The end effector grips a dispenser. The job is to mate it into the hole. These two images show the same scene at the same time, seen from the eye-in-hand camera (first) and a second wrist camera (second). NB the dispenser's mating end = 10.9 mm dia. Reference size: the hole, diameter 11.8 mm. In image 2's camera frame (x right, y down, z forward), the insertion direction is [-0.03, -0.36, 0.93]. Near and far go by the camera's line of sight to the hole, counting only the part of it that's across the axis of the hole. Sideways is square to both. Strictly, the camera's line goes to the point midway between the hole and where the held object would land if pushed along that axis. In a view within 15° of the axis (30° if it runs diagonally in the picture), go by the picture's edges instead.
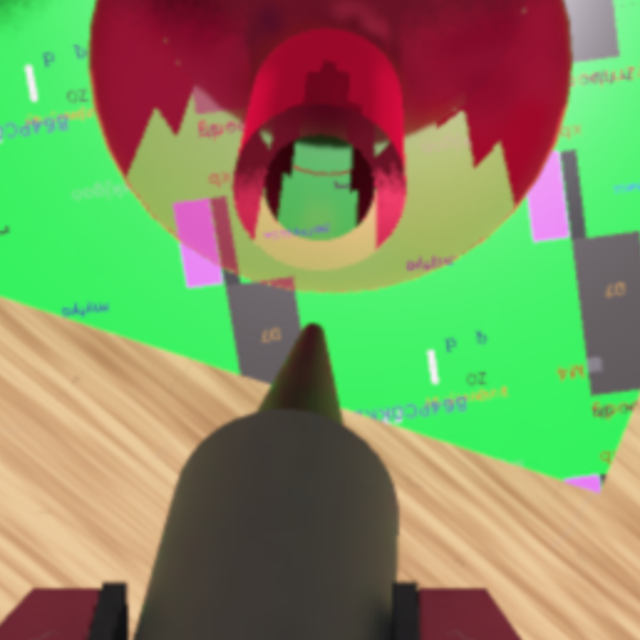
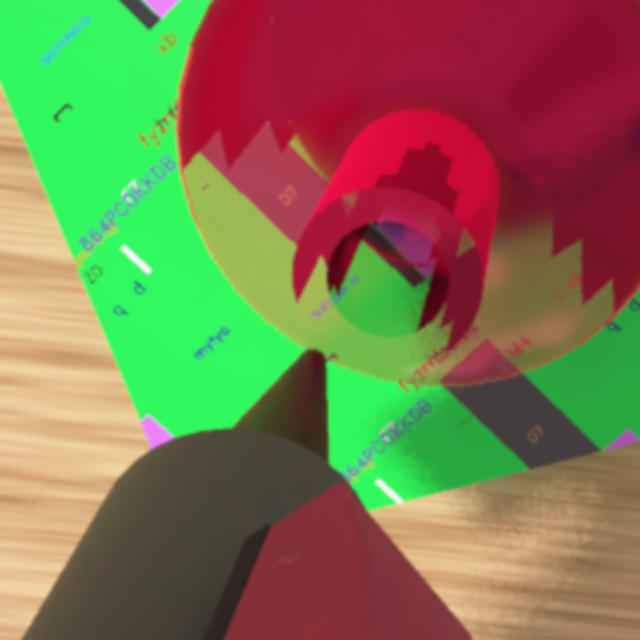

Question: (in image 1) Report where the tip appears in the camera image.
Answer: (313, 333)

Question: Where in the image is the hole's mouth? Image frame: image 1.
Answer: (319, 188)

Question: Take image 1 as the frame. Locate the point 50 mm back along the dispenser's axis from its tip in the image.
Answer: (267, 635)

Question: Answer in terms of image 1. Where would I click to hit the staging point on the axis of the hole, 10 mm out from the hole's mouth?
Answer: (316, 219)

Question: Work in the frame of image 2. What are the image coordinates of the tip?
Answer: (312, 361)

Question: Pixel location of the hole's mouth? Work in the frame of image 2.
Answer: (387, 280)

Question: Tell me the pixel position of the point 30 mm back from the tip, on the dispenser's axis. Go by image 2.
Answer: (248, 529)

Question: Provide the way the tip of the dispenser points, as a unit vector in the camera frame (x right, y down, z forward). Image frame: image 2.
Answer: [-0.05, -0.35, 0.94]

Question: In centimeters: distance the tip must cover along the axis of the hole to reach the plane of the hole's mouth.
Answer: 2.99 cm

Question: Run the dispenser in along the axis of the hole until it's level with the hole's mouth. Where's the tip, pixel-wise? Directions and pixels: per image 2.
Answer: (360, 248)

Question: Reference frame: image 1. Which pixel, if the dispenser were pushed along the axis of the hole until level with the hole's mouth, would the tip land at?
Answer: (321, 223)

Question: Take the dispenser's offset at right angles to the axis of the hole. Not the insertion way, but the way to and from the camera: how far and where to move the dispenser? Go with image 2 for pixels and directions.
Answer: 2.0 mm farther from the camera

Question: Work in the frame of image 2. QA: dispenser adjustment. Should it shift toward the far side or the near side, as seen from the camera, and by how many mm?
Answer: Far side, 2.0 mm

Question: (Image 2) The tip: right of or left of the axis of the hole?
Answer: Left

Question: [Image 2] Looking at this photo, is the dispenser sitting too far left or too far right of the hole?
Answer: It's sitting too far left.

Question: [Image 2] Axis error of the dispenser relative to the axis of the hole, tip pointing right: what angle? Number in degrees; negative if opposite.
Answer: -1

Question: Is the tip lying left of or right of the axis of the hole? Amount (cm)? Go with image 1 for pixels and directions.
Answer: Right, 0.06 cm
